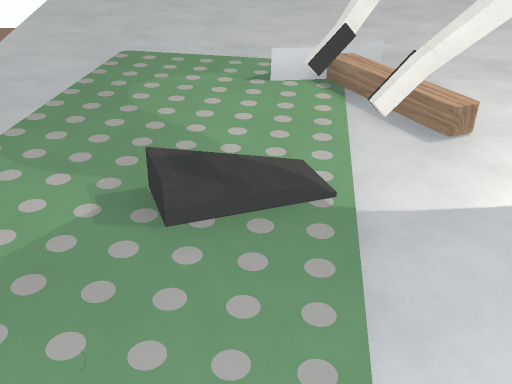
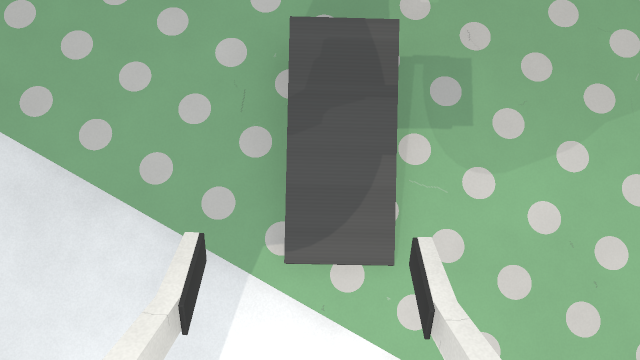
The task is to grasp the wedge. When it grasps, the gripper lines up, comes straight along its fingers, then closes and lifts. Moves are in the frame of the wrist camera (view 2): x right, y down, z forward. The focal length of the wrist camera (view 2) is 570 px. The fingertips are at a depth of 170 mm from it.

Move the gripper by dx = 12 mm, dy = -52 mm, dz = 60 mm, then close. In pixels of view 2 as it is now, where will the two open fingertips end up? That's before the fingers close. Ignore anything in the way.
(266, 98) and (417, 102)

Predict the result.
It's held firmly, and lifts cleanly.

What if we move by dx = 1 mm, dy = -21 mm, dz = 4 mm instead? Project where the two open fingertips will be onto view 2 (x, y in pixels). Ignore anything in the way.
(212, 174) and (412, 179)

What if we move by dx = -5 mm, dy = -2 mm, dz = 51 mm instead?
(217, 226) and (375, 229)

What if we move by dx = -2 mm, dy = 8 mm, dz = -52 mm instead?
(147, 313) and (442, 318)

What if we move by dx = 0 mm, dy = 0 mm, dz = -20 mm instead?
(190, 255) and (422, 260)
